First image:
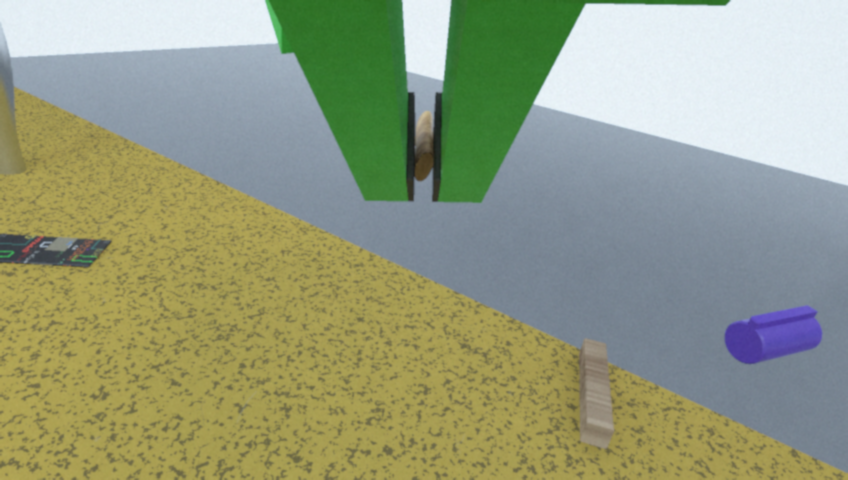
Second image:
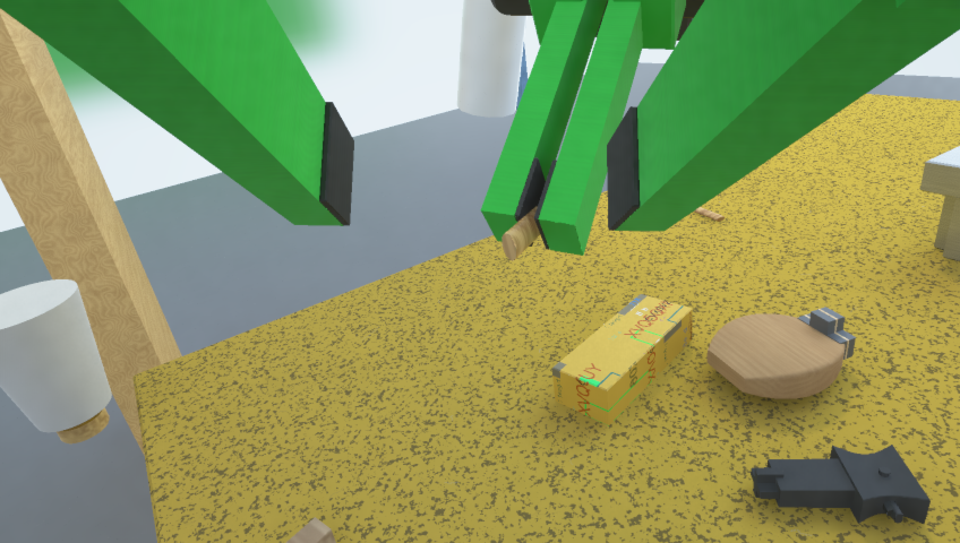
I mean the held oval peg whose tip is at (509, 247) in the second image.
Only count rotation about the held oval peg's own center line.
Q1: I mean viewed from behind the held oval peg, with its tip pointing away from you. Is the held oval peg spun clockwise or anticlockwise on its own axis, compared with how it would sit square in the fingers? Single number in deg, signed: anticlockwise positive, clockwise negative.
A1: -18
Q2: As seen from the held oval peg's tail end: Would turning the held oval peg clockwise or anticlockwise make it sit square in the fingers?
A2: anticlockwise
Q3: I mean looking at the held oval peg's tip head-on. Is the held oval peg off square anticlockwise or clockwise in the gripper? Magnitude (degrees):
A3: 18 degrees anticlockwise
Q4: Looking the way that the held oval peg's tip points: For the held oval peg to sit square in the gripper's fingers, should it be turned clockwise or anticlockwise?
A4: anticlockwise
